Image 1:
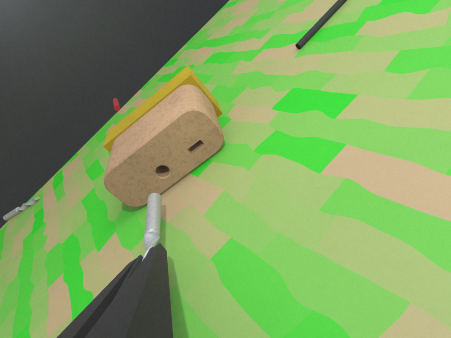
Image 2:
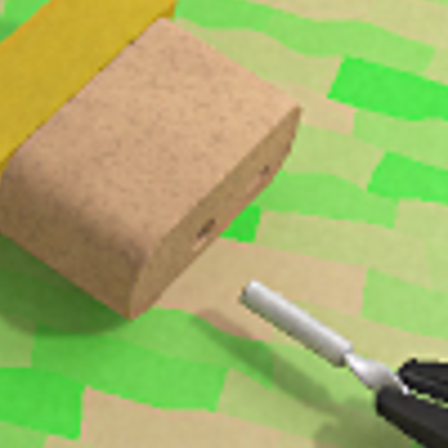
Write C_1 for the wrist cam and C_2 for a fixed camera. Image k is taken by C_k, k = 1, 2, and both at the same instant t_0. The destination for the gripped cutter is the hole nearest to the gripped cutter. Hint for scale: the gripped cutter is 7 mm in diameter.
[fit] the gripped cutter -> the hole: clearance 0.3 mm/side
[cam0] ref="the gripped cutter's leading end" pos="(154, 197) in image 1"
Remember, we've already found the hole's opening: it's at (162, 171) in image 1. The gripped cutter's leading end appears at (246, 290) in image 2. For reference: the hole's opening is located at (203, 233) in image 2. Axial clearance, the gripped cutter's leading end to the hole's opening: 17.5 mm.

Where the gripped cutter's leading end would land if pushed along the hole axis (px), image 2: (188, 251)
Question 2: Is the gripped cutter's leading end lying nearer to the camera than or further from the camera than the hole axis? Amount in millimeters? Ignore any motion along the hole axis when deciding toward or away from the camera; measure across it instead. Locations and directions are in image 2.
3.0 mm nearer
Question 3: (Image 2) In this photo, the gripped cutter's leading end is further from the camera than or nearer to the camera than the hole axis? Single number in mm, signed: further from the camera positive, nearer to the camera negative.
-3.0
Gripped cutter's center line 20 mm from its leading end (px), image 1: (153, 222)
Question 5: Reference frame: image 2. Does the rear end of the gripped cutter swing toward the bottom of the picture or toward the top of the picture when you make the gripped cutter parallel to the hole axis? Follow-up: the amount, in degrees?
0 degrees
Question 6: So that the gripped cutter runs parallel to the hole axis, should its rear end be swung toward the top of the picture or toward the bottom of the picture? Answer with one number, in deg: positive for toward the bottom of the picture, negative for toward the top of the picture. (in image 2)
0
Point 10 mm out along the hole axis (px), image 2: (237, 255)
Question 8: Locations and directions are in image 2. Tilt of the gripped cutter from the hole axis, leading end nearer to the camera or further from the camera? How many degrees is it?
2 degrees further
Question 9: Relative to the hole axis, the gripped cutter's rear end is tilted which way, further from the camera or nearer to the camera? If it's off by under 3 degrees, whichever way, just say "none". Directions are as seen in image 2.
none
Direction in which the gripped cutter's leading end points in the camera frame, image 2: [-0.79, -0.52, 0.34]
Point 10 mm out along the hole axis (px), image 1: (162, 181)
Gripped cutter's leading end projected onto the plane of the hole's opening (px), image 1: (155, 179)
